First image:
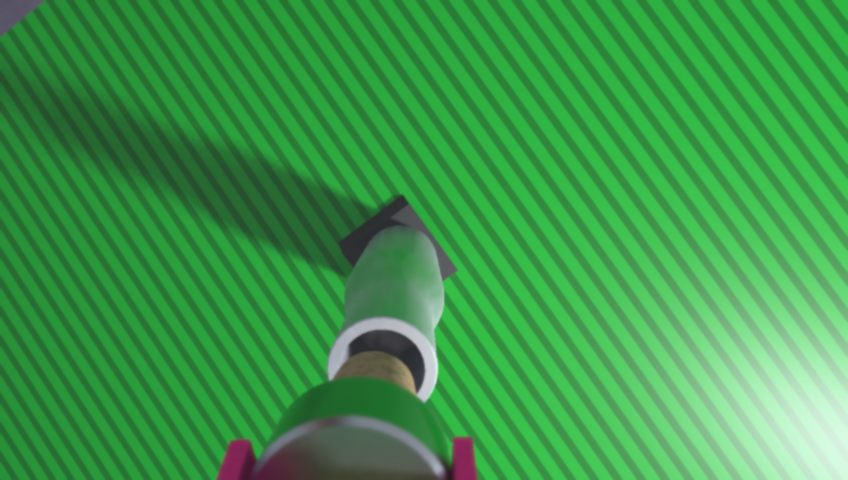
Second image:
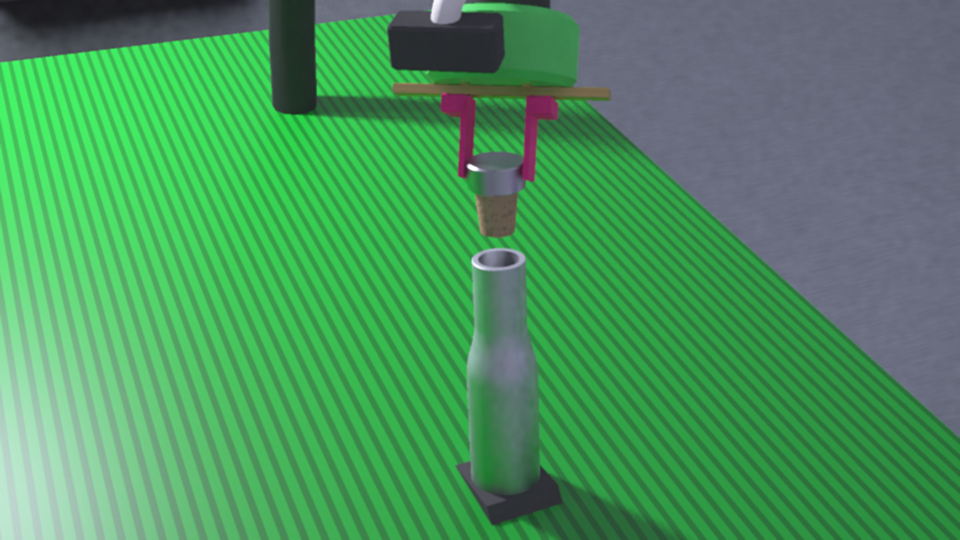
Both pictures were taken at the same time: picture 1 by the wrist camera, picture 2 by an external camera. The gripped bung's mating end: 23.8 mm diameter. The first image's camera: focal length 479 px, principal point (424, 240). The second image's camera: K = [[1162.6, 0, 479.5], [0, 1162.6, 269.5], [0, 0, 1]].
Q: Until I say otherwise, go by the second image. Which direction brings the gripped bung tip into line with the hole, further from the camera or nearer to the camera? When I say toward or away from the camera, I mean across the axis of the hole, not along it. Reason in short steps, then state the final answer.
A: The second image: tip at (497, 231), hole at (498, 258)
The first image: tip at (373, 389), hole at (382, 370)
Let g be the gap along the axis, d the offset away from the second image's camera, and s the offset to the right in the second image
s ≈ -0.2 mm
In the second image it looks 16.0 mm out along the axis: 0.91 g + 0.41 d = 16.0
In the first image it looks 4.8 mm out along the axis: 0.42 g + 0.84 d + 0.34 s = 4.8
Solving: g = 19.3 mm, d = -3.9 mm
=> further
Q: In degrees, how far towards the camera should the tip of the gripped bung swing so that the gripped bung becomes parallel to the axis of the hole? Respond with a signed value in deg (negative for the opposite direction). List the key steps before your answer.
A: If it were straight, the gripped bung would be seen about 67° from end-on
It's seen about 67° from end-on
Its back end leans 67 - 67 = 0°
=> 0
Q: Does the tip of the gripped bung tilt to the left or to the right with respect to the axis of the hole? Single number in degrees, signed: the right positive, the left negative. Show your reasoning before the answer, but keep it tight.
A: Tip at (497, 231)
30 mm back along its center line: (496, 181)
If it were straight, that would be at (496, 181)
The difference has a component of 0.2 px to the right
At about 1.78 px/mm, that's 0.2 / 1.78 = 0.1 mm
Its back end leans asin(0.1 / 30) = 0° that way
=> 0
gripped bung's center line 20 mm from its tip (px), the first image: (364, 436)
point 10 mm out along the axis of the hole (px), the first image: (379, 386)
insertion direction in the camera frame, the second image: [0.04, 0.91, 0.42]
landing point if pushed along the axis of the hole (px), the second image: (498, 261)
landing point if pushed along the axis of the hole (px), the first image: (379, 357)
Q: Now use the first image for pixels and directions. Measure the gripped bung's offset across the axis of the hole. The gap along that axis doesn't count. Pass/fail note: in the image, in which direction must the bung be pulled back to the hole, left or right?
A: Right
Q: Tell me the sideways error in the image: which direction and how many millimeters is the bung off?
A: Left, 1.3 mm
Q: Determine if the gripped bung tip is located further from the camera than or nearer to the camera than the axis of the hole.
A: nearer
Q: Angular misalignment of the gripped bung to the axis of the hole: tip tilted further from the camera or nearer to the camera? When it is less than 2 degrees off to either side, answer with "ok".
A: ok
